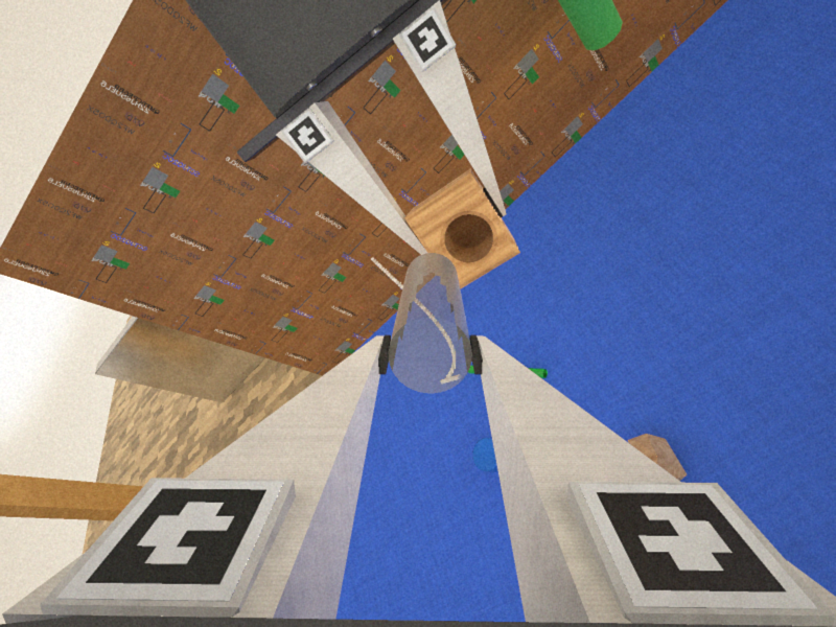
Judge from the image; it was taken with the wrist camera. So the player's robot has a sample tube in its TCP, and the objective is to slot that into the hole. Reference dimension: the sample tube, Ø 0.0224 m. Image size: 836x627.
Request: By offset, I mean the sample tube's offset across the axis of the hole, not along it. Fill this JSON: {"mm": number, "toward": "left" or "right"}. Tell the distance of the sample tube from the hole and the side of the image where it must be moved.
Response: {"mm": 15.6, "toward": "right"}
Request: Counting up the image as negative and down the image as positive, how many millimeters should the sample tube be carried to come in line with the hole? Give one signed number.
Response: -11.1 mm
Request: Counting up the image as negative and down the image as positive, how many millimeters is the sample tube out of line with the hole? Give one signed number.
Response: +11.1 mm
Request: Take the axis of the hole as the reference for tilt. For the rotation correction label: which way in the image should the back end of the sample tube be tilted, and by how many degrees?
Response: Left, 4.1°
